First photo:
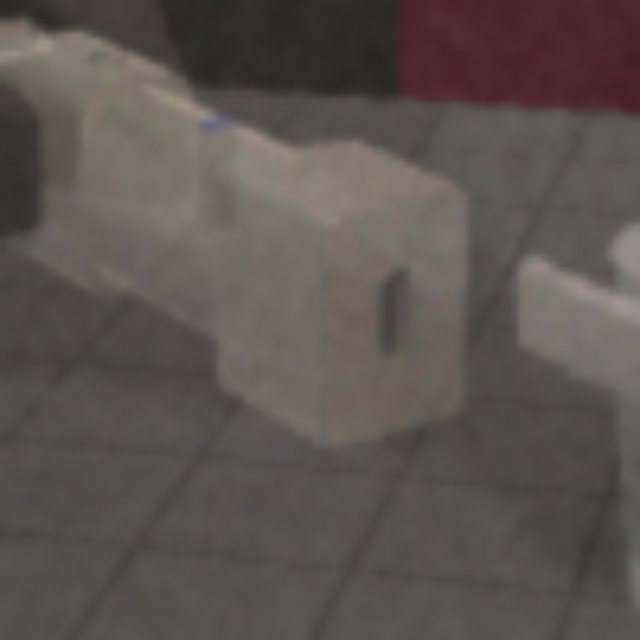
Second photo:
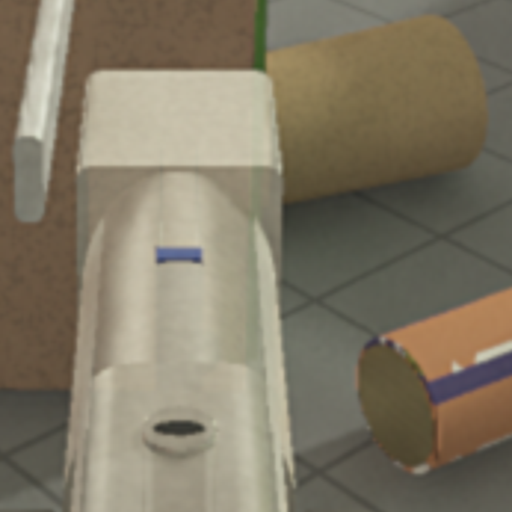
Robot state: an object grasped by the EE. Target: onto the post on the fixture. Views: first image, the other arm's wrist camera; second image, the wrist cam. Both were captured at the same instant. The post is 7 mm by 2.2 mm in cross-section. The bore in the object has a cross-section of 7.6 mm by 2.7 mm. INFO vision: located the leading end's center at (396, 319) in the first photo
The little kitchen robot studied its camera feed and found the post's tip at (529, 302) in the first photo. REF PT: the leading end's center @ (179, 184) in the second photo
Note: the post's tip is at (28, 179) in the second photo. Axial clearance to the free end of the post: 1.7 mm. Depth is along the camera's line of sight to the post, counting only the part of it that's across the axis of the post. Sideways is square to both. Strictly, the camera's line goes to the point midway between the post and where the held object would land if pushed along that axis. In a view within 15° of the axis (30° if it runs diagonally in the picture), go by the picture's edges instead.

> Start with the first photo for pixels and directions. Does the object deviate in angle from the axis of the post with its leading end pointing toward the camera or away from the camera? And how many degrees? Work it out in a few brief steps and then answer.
Leading end at (396, 319)
50 mm back along its center line: (66, 149)
If it were straight, that would be at (66, 149)
The difference has a component of 0.0 px toward the camera
At about 9.5 px/mm, that's 0.0 / 9.5 = 0.0 mm
Its tail end leans asin(0.0 / 50) = 0° that way
Final answer: 0°
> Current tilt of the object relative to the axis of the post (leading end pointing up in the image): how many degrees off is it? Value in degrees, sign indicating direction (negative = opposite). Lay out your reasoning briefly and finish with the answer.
Leading end at (396, 319)
50 mm back along its center line: (66, 149)
If it were straight, that would be at (66, 149)
The difference has a component of 0.0 px up in the image
At about 11.41 px/mm, that's 0.0 / 11.41 = 0.0 mm
Its tail end leans asin(0.0 / 50) = 0° that way
Final answer: 0
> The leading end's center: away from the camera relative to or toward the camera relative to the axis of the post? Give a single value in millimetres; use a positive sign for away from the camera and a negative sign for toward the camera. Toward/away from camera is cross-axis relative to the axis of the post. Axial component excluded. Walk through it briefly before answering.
The first photo: leading end at (396, 319), post at (529, 302)
The second photo: leading end at (179, 184), post at (28, 179)
Let g be the gap along the axis, d the offset away from the first photo's camera, and s the offset downward in the first photo
s ≈ 5.5 mm
In the first photo it looks 8.3 mm out along the axis: 0.68 g - 0.73 d + 0.01 s = 8.3
In the second photo it looks -1.2 mm out along the axis: 0.47 g + 0.58 d + 0.66 s = -1.2
Solving: g = 1.7 mm, d = -9.7 mm
Final answer: -9.7
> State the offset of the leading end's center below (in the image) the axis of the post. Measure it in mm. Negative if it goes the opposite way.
5.5
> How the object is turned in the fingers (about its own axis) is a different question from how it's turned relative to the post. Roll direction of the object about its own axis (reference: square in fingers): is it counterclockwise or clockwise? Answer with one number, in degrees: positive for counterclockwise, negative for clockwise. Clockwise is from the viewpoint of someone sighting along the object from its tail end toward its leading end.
0
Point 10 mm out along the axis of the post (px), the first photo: (449, 264)
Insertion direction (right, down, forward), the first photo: [0.54, 0.17, -0.82]
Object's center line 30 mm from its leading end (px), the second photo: (179, 436)
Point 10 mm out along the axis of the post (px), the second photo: (17, 249)
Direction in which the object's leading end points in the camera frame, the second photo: [0.00, -0.27, 0.96]
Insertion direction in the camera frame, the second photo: [0.00, -0.27, 0.96]
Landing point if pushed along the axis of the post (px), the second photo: (179, 173)
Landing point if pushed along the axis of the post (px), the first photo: (409, 326)
